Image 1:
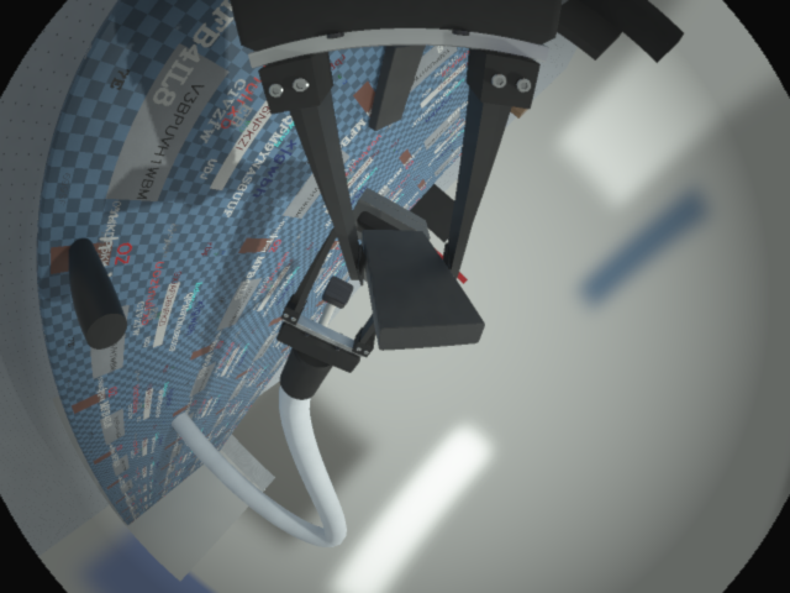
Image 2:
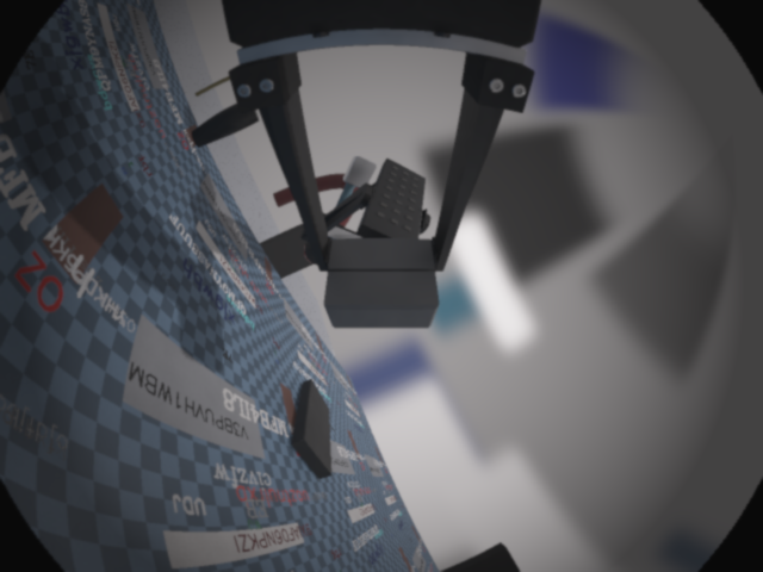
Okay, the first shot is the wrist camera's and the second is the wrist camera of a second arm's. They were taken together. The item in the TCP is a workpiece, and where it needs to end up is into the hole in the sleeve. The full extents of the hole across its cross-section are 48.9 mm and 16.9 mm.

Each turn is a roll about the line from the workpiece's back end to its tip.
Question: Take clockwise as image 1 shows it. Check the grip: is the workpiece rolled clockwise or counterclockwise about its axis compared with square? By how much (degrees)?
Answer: Clockwise, 7°
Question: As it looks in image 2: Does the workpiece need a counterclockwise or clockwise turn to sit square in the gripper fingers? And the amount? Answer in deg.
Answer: Clockwise, 7°
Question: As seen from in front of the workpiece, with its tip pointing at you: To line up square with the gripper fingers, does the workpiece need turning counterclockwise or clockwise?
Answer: Clockwise
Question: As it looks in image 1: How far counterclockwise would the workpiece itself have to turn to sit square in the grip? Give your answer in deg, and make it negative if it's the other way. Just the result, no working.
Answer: 7
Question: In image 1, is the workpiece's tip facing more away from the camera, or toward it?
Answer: Away
